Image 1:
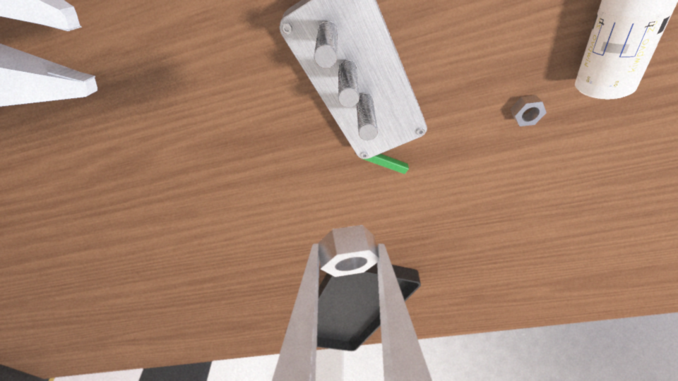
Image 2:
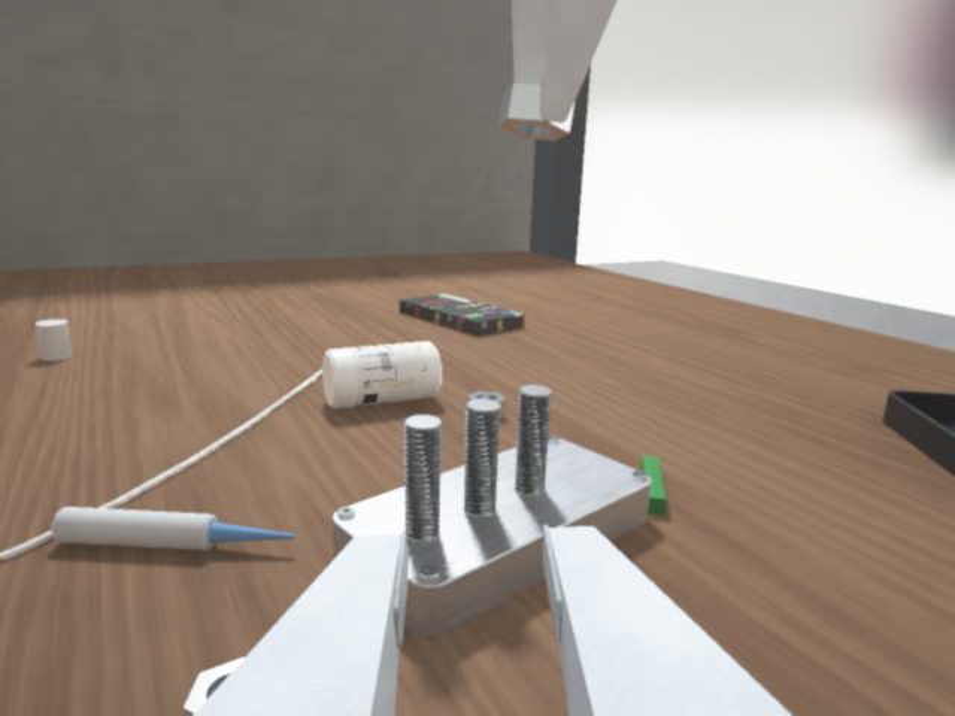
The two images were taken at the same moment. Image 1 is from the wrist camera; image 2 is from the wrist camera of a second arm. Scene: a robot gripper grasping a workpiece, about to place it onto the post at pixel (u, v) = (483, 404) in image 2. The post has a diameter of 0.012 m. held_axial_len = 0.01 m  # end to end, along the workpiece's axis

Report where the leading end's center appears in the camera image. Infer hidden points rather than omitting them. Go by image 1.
x=345, y=239
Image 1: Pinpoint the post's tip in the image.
x=348, y=98
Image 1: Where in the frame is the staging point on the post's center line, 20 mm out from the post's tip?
x=349, y=117
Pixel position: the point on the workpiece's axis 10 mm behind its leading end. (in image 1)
x=351, y=263
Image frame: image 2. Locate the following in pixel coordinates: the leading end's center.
x=533, y=130
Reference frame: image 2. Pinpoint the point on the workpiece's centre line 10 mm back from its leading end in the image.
x=538, y=97
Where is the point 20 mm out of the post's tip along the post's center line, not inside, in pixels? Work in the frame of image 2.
x=485, y=347
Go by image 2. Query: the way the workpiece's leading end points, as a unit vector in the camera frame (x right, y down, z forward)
[-0.16, 0.98, 0.06]
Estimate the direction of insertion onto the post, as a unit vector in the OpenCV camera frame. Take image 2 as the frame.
[-0.03, 0.96, 0.28]
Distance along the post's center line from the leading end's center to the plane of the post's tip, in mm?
88 mm
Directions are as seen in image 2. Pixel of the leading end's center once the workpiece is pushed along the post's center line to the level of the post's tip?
x=518, y=405
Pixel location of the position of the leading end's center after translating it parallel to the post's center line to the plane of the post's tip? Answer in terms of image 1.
x=343, y=117
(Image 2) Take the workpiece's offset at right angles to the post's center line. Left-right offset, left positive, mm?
-12 mm
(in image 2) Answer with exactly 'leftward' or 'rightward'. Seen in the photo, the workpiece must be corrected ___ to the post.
leftward
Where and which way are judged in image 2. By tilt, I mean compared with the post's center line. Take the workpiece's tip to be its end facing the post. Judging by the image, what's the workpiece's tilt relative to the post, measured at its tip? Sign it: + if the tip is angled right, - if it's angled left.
-7°
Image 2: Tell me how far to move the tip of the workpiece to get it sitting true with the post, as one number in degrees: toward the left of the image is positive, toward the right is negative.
-7°
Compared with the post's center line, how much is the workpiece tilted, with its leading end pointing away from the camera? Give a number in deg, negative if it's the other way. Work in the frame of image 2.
-13
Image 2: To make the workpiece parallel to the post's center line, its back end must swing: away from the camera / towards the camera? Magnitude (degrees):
towards, 13°
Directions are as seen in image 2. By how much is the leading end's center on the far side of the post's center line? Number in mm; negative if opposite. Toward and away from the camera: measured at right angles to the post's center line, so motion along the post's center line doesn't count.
1
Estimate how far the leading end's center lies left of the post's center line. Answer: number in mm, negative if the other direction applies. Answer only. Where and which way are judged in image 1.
3
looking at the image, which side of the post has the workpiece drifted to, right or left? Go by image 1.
left
